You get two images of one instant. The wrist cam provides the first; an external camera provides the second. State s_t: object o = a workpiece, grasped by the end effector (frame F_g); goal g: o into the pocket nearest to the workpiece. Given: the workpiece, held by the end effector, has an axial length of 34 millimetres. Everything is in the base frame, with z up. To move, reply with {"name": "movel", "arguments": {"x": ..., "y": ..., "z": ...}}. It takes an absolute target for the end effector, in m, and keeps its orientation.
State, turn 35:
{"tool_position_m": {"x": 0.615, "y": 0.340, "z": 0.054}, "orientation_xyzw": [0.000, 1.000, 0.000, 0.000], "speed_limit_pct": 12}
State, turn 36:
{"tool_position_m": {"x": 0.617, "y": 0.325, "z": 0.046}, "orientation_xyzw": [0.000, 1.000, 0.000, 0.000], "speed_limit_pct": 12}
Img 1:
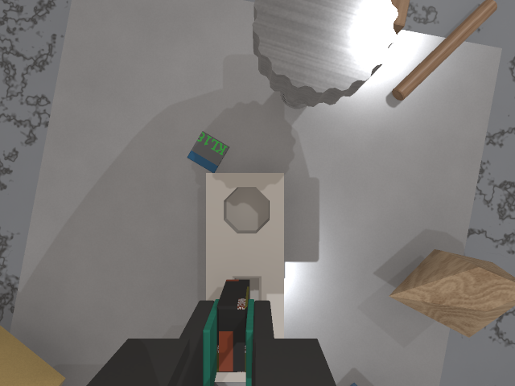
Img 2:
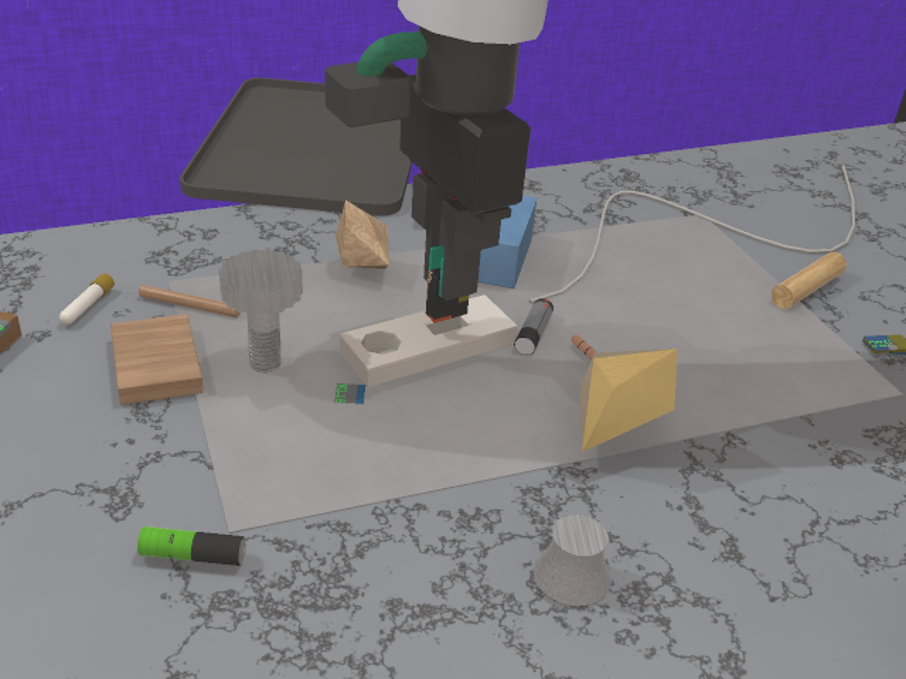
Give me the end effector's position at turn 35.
{"x": 0.615, "y": 0.340, "z": 0.054}
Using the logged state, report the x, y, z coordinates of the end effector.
{"x": 0.617, "y": 0.325, "z": 0.046}
